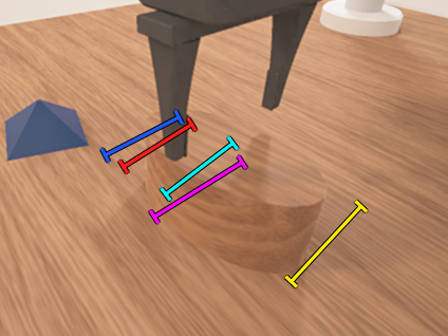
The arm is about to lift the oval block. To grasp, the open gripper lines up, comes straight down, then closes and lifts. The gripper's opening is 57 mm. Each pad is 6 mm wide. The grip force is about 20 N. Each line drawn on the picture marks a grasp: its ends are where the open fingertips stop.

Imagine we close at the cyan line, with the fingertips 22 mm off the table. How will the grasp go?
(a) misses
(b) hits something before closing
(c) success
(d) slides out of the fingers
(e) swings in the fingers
c
